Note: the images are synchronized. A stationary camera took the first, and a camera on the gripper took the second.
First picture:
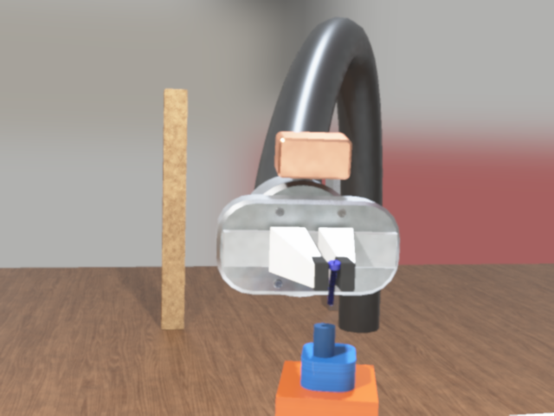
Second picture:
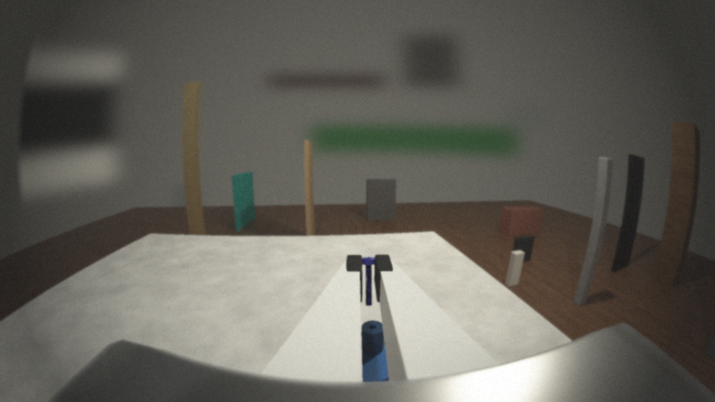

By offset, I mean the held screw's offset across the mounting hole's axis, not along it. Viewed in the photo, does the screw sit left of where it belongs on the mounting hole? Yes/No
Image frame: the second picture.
Yes
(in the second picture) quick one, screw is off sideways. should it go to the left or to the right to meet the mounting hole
to the right
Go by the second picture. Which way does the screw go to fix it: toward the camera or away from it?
Toward the camera, 1.9 mm.
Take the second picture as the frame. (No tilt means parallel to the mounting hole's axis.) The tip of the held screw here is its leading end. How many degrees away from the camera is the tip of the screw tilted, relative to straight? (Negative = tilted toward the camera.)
-14°
